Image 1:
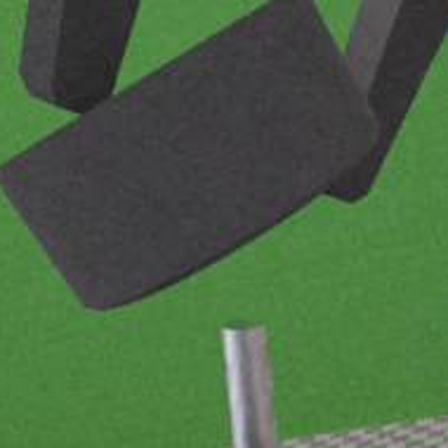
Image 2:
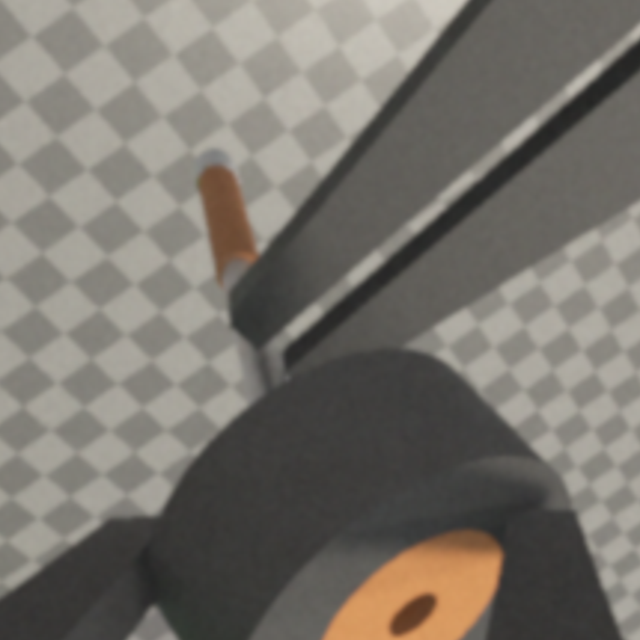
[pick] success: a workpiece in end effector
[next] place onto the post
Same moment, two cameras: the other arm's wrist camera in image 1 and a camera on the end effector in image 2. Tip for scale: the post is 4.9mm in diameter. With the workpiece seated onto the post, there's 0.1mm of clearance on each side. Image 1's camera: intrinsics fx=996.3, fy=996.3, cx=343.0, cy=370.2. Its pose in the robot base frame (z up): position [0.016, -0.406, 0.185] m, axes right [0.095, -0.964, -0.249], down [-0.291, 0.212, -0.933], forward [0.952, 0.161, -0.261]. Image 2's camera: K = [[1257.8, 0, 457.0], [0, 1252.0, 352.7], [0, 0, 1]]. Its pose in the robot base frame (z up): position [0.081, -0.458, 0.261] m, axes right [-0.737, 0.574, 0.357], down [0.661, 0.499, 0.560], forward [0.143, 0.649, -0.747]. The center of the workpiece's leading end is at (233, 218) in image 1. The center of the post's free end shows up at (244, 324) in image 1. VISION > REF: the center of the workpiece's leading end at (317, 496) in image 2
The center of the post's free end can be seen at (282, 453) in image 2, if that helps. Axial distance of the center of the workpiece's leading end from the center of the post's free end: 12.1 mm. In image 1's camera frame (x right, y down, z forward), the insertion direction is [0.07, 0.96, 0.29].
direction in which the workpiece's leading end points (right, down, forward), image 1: [0.49, 0.81, 0.33]
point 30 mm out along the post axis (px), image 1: (216, 36)
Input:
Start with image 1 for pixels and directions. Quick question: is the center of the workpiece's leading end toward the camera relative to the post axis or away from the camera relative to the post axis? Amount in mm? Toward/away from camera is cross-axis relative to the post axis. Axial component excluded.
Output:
toward, 3.2 mm
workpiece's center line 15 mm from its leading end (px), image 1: (152, 86)
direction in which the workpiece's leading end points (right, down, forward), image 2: [-0.58, -0.58, 0.57]
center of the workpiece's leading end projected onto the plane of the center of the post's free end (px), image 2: (300, 430)
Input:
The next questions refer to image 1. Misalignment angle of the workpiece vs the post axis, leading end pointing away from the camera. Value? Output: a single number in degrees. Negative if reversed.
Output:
2
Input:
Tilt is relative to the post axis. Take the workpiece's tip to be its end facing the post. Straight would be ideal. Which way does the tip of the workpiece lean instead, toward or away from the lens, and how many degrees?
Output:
Away from the lens, 2°
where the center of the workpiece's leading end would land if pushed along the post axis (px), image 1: (244, 331)
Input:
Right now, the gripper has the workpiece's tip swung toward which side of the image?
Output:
Right
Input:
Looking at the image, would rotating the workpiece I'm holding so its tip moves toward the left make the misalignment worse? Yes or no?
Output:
No
